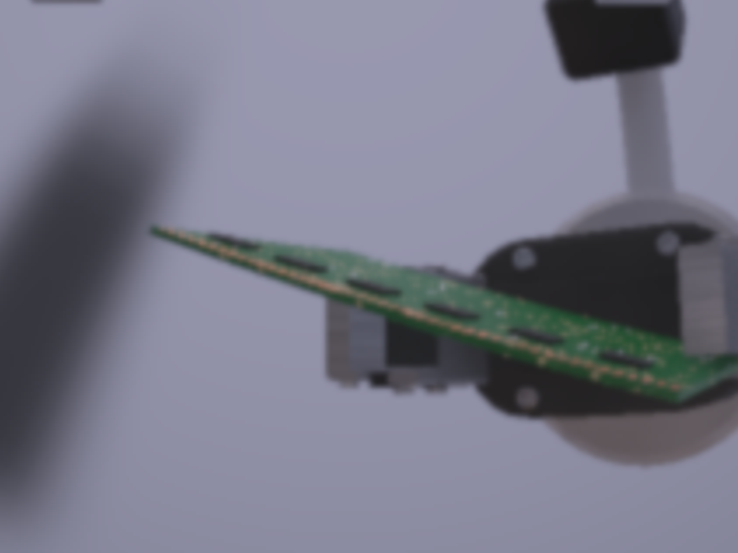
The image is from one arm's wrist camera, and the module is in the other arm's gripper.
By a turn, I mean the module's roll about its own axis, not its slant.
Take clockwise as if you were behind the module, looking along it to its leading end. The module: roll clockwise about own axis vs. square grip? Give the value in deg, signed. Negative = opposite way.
-18

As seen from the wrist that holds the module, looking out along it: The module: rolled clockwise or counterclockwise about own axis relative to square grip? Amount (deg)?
18° counterclockwise
